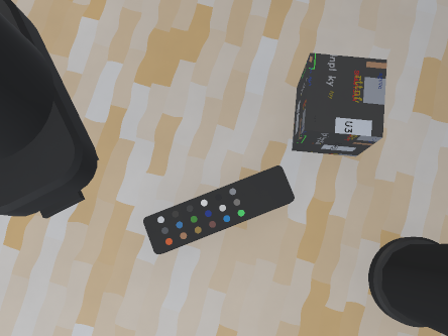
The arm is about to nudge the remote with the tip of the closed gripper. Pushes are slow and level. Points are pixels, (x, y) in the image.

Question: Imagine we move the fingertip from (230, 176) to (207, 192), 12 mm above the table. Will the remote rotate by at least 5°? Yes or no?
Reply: No
